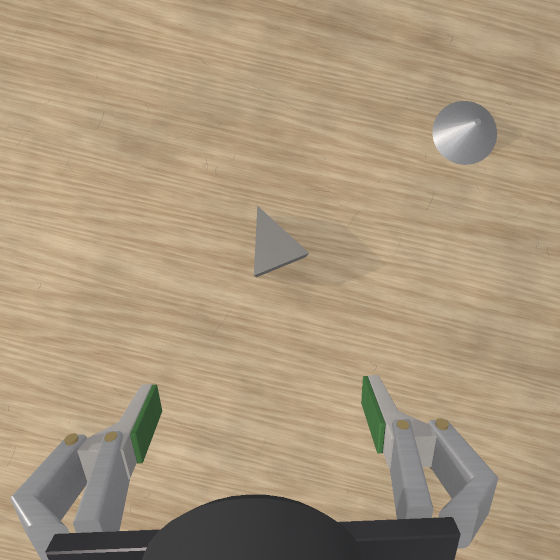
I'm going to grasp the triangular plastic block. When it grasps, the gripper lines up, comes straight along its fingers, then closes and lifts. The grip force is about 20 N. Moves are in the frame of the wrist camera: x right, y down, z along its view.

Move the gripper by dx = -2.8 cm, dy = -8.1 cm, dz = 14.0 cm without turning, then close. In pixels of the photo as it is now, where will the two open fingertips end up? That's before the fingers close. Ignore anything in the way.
(180, 250) and (292, 245)

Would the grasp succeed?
No

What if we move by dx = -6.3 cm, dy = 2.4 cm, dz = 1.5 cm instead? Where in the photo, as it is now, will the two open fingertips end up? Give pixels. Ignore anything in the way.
(46, 435) and (233, 427)

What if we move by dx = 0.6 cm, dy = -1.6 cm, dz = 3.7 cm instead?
(191, 349) and (358, 343)

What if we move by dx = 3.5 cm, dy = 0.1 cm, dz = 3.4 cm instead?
(241, 381) and (410, 374)

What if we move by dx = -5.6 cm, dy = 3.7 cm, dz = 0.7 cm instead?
(50, 468) and (244, 460)
